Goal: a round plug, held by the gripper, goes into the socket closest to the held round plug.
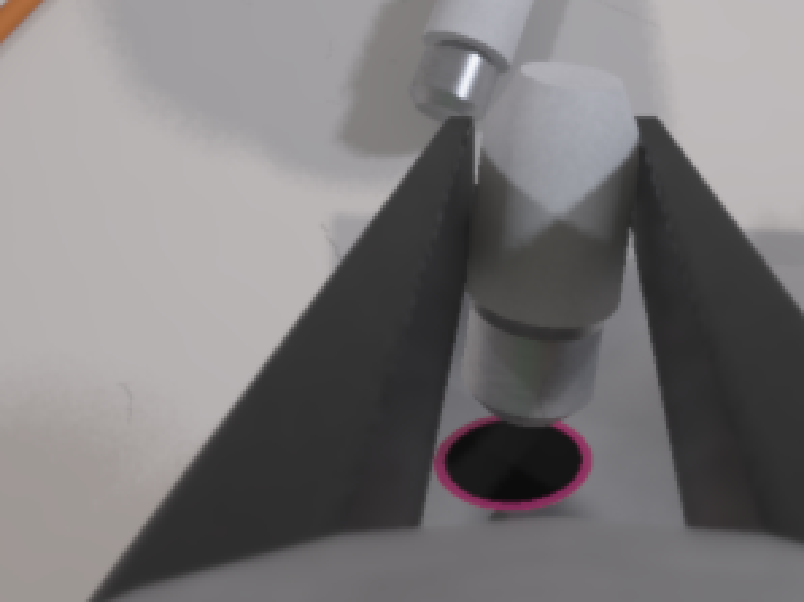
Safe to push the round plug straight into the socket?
No. Swing the round plug's tail end 8 degrees to the left, pivoting on its tip. Move the round plug 1.4 mm to the left. Then slide it straight in.
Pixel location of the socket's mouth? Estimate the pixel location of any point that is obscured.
(513, 458)
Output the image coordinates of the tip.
(524, 398)
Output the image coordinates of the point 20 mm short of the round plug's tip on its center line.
(547, 239)
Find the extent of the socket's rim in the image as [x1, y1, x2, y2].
[444, 419, 582, 503]
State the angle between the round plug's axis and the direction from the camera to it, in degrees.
61
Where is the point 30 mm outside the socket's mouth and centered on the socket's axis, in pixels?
(513, 217)
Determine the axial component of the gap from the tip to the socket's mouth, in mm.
7.6
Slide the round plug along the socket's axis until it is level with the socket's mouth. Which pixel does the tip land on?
(524, 459)
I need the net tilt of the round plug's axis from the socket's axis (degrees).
8
